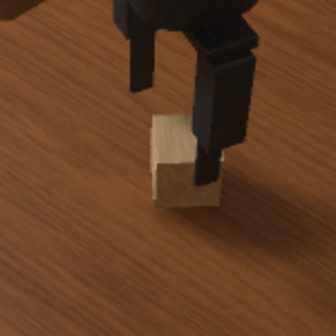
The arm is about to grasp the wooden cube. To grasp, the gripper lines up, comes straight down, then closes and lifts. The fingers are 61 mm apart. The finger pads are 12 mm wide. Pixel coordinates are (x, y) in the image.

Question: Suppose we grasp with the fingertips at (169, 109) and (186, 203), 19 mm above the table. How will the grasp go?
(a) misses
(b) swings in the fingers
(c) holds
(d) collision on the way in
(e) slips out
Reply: c
